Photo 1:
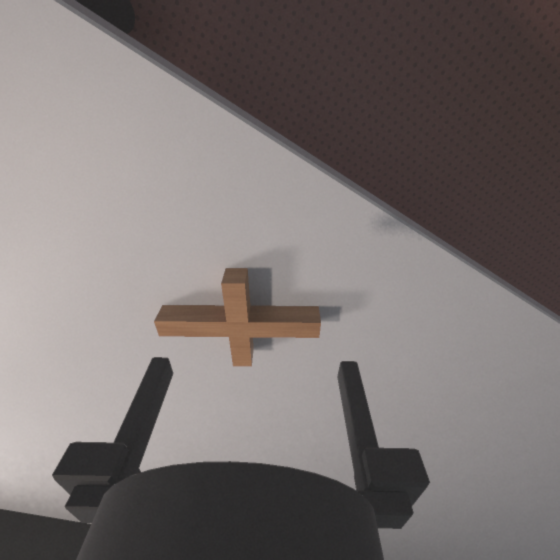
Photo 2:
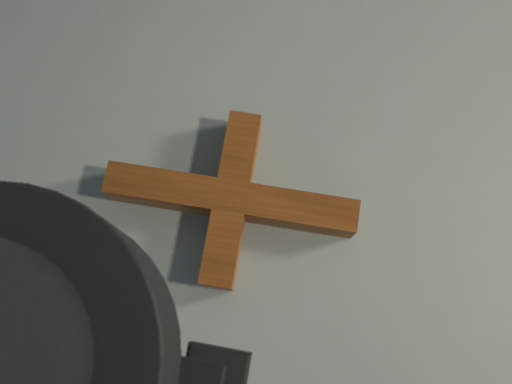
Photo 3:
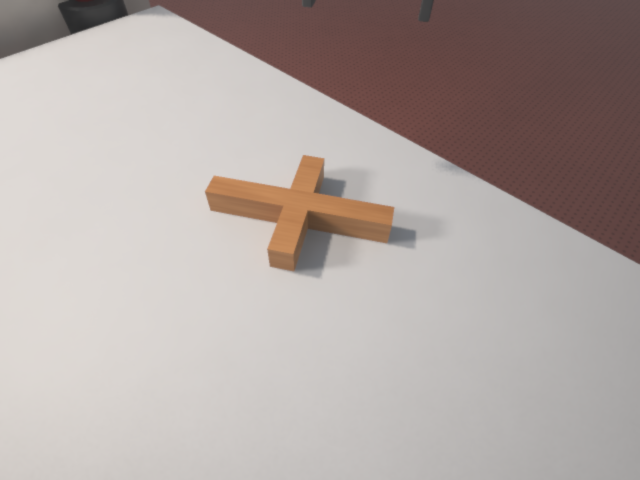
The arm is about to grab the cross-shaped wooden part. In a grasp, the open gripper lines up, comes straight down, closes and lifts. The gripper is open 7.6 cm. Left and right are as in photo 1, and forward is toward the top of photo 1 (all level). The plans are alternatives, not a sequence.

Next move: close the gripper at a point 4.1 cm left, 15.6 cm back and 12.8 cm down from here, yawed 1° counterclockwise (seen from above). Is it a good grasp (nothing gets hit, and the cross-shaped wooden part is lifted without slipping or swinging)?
No.

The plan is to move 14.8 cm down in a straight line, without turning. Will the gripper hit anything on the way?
Yes

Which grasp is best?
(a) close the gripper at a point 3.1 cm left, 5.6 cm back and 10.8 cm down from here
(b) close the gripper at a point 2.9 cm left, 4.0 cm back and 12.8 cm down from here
(b)

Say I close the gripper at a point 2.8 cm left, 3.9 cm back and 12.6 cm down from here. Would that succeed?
Yes.

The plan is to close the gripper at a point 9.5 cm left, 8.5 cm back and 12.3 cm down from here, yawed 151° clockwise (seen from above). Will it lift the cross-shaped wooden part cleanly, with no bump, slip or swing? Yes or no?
No

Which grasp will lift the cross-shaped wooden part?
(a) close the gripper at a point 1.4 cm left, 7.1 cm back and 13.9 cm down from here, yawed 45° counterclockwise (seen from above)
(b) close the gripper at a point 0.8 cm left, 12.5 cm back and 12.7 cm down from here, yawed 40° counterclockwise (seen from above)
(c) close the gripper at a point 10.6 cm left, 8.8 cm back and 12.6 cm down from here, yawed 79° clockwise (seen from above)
(c)

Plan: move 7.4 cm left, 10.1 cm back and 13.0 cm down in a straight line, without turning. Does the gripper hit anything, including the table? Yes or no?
Yes

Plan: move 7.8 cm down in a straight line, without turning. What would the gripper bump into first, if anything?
Nothing

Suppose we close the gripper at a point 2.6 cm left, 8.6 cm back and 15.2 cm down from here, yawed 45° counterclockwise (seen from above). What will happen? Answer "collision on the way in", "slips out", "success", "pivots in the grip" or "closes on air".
collision on the way in

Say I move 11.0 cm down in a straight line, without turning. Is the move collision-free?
Yes.
